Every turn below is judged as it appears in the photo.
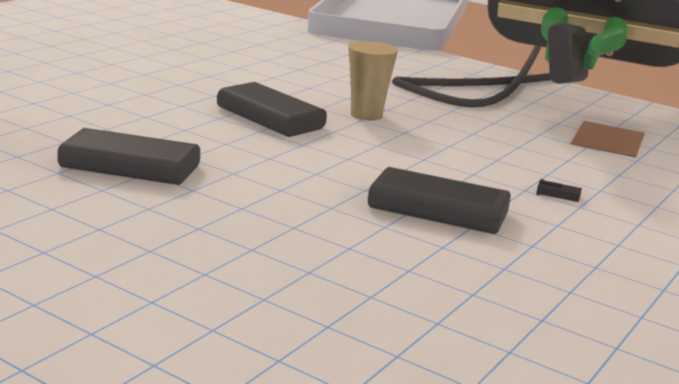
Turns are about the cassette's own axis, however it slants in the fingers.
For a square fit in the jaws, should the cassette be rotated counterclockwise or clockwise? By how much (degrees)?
15° clockwise

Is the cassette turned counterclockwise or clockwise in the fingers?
Counterclockwise
